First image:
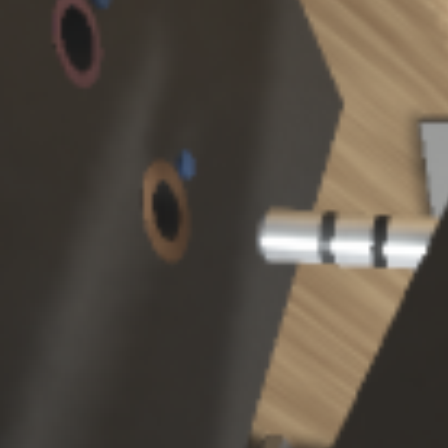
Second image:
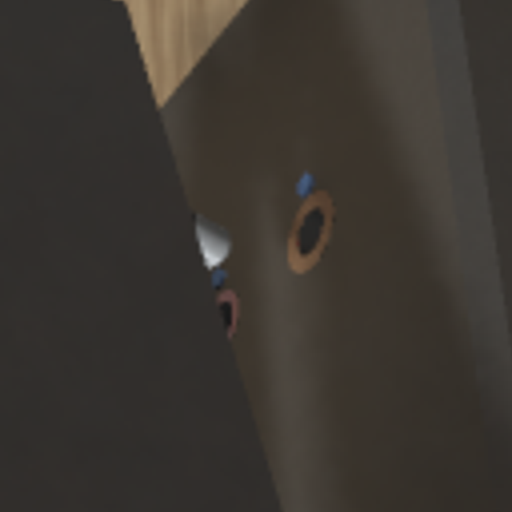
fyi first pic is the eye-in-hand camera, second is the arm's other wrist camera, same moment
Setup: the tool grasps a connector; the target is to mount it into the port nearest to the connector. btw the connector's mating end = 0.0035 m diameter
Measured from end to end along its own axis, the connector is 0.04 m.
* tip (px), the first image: (262, 233)
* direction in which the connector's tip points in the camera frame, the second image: [0.76, 0.45, 0.47]
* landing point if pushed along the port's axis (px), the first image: (145, 249)
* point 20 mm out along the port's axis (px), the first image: (439, 173)
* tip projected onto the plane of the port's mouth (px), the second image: (309, 280)
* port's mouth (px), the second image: (310, 231)
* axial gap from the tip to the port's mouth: 8.4 mm
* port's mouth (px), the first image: (165, 211)

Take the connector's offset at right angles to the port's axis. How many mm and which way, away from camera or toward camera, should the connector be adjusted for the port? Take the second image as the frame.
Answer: 2.7 mm away from the camera.
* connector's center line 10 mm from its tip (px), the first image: (410, 242)
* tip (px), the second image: (220, 250)

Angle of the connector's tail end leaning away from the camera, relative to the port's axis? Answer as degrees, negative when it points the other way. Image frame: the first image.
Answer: 8

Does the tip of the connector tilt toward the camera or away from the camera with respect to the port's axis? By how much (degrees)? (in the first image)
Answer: 8 degrees toward
